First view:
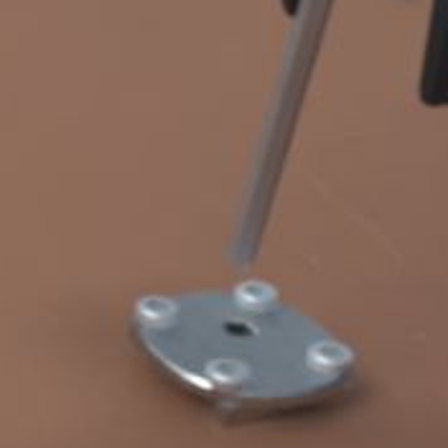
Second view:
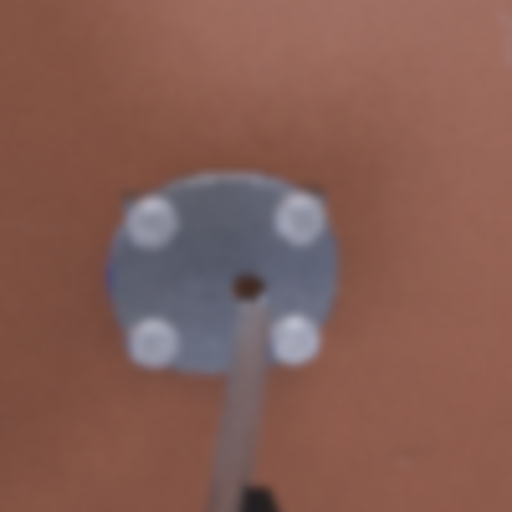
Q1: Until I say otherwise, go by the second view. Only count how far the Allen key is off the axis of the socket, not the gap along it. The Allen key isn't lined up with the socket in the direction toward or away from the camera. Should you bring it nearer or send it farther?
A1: Farther
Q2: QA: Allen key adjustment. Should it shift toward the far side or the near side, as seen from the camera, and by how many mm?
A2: Far side, 2.2 mm
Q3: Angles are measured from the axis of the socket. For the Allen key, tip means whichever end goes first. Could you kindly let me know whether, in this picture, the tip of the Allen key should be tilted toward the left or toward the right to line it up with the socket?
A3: The tip should be tilted toward the left.
